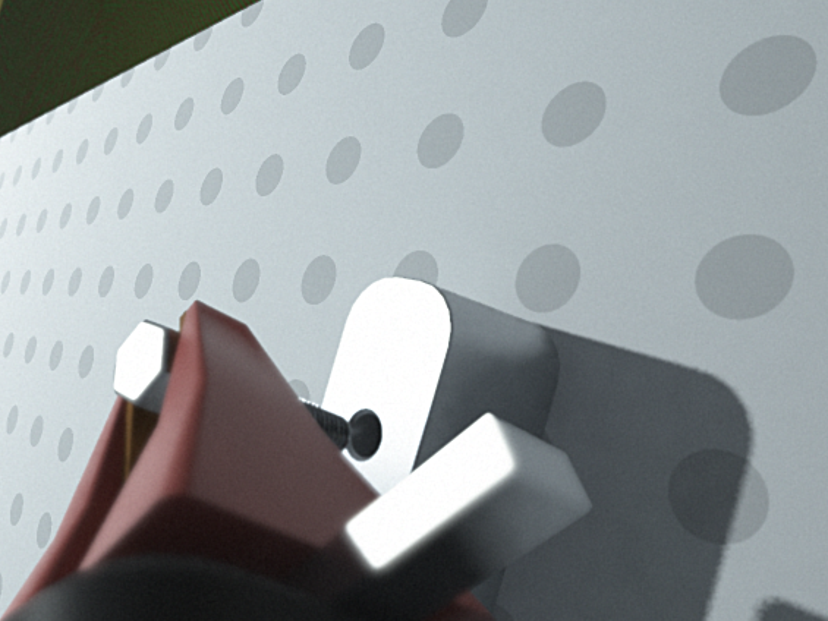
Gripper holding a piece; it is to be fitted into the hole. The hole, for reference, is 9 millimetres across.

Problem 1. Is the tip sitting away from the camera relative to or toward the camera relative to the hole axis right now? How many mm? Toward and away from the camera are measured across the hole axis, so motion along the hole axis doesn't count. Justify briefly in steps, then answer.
Tip at (335, 435), hole at (363, 434)
Gap along the axis ≈ 14.2 mm
Pushed straight in, it lands at (389, 448)
Its miss has a component of 28.5 px toward the camera
Scale that way ≈ 3.71 px/mm
Offset = 28.5 / 3.71 = 7.7 mm
Answer: 7.7 mm toward
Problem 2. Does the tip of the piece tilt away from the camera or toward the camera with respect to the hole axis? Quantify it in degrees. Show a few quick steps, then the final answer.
If it were straight, the piece would be seen about 48° from end-on
It's seen about 43° from end-on
Its back end leans 48 - 43 = 5° toward the camera, so its tip points away from the camera
Answer: 5° away
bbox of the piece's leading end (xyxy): [319, 415, 351, 456]
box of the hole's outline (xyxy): [347, 412, 379, 457]
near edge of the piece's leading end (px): (350, 439)
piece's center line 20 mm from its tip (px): (258, 406)
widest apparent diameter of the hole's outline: 45 px
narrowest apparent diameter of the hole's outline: 32 px
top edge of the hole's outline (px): (367, 412)
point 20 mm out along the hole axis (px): (286, 416)
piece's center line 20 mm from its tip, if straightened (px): (248, 416)
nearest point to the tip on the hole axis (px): (309, 422)
